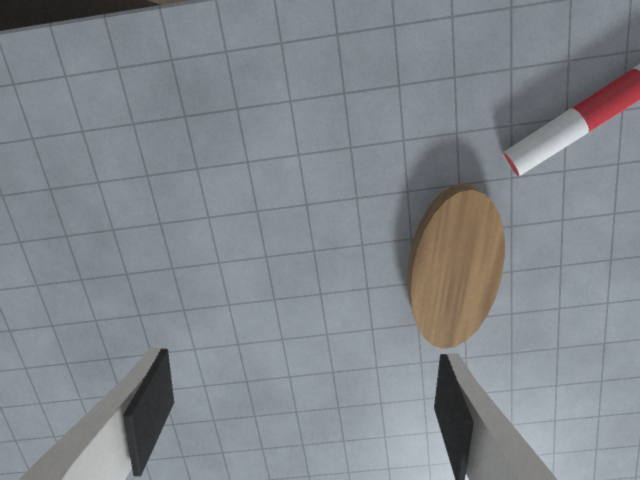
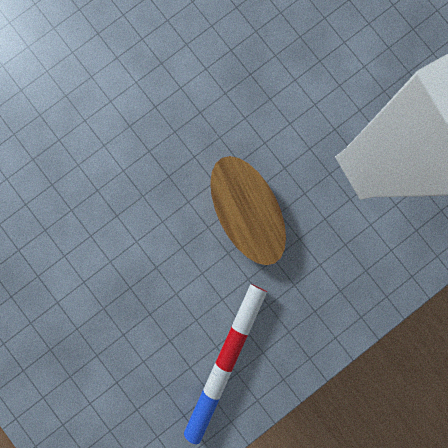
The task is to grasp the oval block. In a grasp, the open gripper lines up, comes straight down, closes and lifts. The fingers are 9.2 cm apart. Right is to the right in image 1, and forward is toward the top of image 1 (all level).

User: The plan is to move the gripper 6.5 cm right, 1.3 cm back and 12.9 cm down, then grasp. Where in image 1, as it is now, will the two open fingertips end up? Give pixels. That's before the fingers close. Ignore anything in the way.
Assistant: [346, 263] and [498, 266]

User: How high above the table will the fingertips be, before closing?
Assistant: 0.7 cm

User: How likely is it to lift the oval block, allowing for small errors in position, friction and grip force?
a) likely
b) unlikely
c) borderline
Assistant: c
